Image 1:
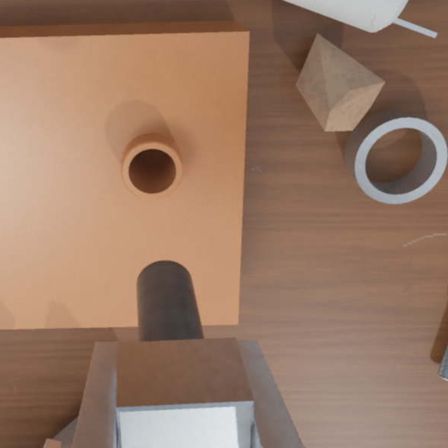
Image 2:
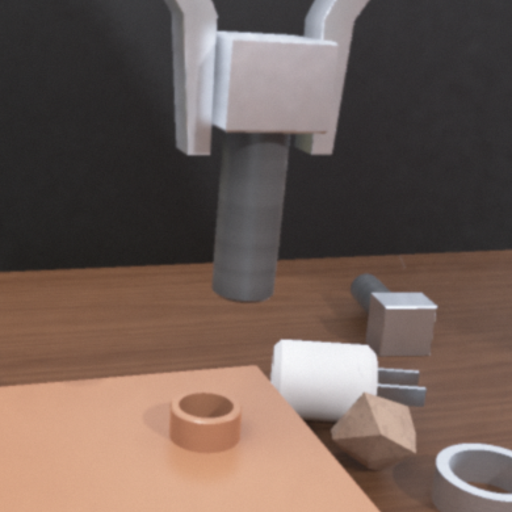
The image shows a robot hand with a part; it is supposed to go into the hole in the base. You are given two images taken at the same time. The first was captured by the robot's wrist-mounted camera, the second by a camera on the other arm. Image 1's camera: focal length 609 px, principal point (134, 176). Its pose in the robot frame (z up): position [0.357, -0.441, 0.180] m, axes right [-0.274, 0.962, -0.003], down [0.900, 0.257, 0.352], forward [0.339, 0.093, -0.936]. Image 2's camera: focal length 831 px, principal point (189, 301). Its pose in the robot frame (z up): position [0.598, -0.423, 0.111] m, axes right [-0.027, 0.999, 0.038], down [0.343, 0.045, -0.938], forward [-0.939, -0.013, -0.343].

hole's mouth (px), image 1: (152, 171)
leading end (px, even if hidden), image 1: (164, 282)
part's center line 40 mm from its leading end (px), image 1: (178, 399)
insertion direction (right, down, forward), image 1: [0.00, -0.35, 0.94]
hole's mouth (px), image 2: (206, 405)
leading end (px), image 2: (242, 294)
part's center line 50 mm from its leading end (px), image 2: (263, 54)
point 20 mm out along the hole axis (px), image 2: (209, 330)
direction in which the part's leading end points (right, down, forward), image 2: [-0.06, 0.94, 0.35]
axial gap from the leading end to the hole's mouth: 34.8 mm
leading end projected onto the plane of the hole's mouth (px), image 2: (233, 435)
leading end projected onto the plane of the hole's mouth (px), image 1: (159, 221)

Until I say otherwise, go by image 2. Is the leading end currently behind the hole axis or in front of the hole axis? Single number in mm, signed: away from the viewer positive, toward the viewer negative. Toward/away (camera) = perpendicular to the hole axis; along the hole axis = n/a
-14.4

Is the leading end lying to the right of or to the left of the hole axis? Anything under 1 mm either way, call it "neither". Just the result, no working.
right

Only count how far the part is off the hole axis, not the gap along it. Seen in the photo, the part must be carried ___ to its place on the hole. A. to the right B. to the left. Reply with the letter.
B

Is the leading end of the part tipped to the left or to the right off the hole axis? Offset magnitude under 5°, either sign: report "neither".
neither

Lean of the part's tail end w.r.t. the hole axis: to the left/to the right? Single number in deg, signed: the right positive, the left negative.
1.4
